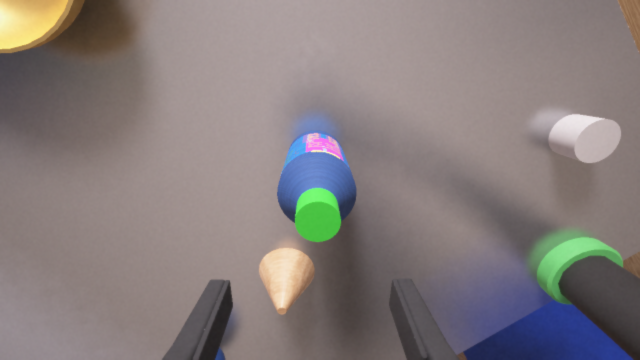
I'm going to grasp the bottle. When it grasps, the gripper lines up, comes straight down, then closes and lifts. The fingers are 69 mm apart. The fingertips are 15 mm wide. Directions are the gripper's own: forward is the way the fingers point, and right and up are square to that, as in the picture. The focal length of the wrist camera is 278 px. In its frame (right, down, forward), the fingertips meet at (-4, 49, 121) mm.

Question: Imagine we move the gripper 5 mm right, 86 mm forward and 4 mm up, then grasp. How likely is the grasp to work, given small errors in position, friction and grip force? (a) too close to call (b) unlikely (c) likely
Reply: c

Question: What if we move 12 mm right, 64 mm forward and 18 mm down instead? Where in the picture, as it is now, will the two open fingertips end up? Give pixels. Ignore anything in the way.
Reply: (279, 243) and (381, 243)

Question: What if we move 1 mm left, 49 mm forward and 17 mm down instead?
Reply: (255, 255) and (366, 254)

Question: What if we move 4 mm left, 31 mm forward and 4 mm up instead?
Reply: (240, 244) and (369, 244)

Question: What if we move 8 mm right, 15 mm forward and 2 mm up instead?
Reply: (257, 266) and (399, 265)
